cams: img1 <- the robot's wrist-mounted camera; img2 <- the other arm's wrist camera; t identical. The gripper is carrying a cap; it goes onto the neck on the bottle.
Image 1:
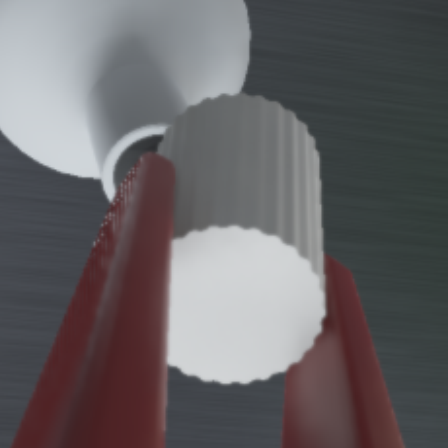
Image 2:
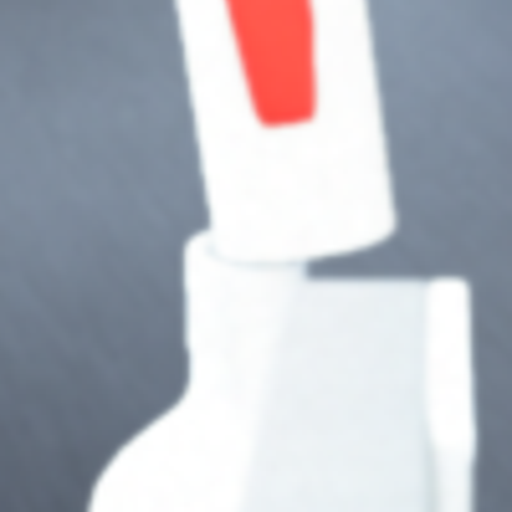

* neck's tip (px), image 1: (157, 173)
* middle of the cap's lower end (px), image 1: (237, 166)
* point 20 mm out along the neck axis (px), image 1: (191, 268)
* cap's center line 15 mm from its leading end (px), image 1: (233, 235)
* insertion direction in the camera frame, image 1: [-0.19, -0.49, 0.85]
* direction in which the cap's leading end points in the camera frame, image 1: [0.06, -0.48, 0.87]
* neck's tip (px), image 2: (247, 249)
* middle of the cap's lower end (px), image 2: (306, 238)
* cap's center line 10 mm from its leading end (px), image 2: (293, 145)
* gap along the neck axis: 4 mm
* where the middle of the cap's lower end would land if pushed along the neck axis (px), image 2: (307, 270)
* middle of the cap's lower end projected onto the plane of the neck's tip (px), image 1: (230, 150)

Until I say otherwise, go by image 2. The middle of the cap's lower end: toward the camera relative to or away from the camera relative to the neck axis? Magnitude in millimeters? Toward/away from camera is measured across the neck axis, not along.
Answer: 6 mm toward

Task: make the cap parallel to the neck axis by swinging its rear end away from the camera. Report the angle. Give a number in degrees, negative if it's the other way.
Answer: -12

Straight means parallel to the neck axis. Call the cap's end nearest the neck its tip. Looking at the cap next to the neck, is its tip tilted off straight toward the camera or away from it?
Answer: Its tip is tilted off toward the camera.

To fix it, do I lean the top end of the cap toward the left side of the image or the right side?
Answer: Right side

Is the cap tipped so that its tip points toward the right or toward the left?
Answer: Its tip points toward the right.
